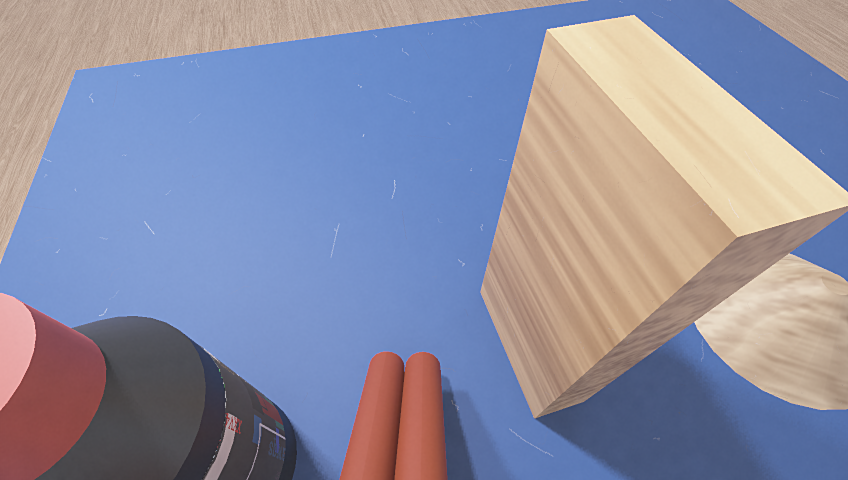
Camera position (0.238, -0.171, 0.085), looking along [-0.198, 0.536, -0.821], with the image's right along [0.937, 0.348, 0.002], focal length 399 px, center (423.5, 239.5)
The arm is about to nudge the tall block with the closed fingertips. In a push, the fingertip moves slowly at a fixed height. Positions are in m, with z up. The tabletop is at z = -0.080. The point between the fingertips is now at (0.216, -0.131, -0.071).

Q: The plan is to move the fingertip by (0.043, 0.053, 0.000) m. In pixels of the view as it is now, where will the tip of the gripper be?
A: (543, 294)

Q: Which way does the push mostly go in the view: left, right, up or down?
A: right

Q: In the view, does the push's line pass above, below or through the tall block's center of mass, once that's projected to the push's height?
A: Above it

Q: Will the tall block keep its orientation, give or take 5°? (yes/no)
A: no
